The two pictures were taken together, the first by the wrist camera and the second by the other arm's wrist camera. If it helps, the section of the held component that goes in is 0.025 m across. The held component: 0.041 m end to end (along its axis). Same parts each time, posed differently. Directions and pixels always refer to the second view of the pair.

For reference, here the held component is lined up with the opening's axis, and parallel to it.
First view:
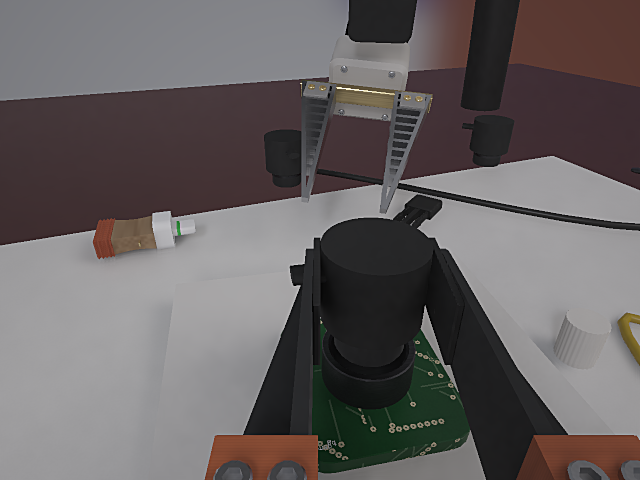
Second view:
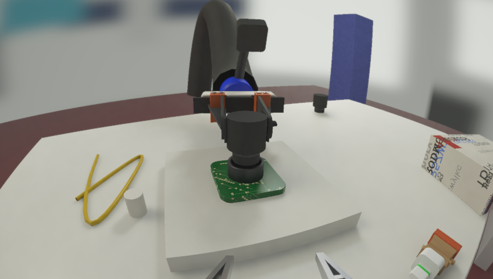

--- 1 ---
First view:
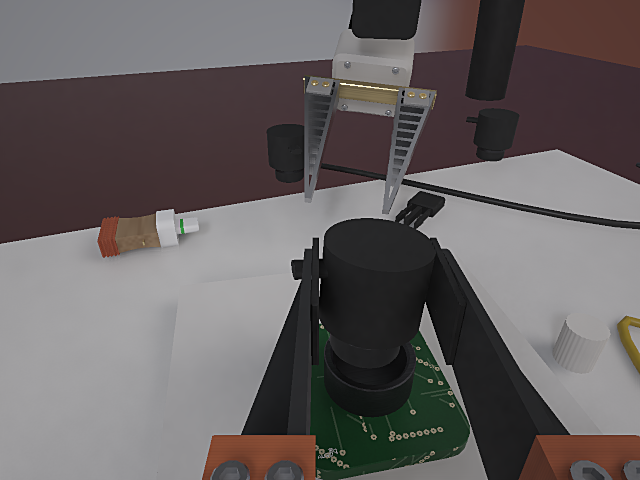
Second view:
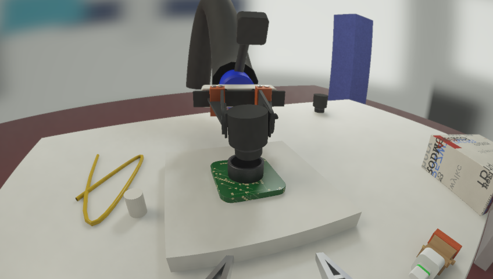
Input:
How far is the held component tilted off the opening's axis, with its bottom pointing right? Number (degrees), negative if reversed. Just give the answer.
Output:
3
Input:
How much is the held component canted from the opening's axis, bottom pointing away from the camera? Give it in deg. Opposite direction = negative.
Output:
5
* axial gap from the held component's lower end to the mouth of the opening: 6.1 mm
